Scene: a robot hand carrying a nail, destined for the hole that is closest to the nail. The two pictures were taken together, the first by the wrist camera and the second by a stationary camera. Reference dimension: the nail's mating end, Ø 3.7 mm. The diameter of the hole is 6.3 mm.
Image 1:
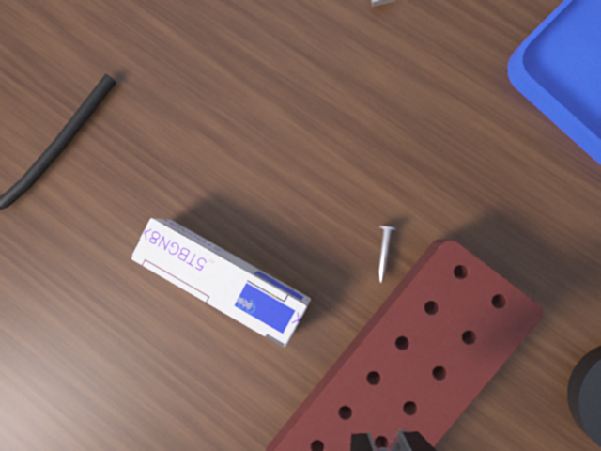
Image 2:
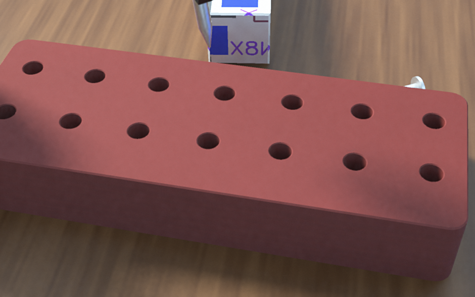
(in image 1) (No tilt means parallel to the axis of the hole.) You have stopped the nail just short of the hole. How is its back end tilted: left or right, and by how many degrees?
Left, 21°
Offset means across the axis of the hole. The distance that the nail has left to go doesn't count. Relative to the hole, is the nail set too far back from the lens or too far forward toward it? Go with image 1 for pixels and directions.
Too far forward toward the lens, 5.6 mm.
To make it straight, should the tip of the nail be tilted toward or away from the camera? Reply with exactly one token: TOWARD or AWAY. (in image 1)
TOWARD
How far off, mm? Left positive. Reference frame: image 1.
3.8 mm
